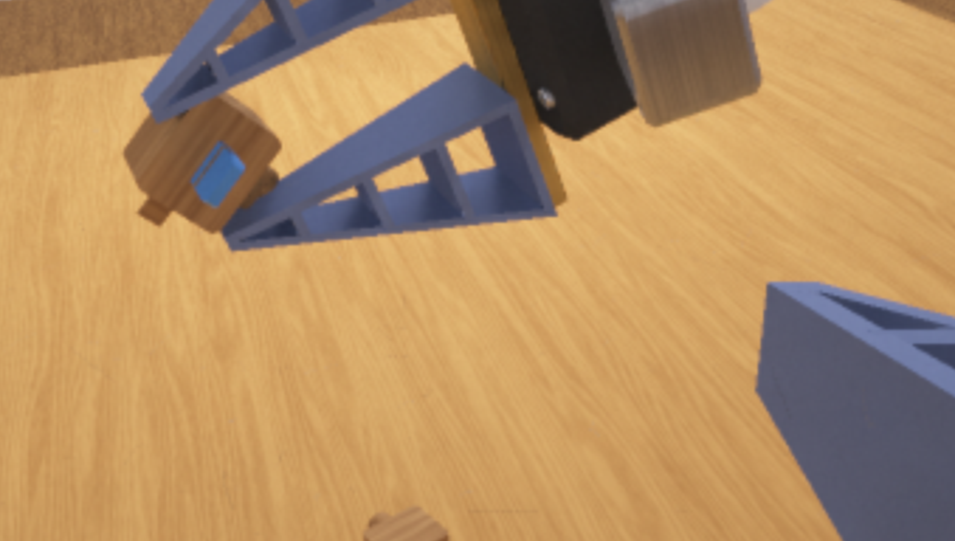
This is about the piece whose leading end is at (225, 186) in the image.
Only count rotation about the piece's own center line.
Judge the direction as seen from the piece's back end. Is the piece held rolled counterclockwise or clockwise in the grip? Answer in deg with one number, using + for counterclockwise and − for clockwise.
-26
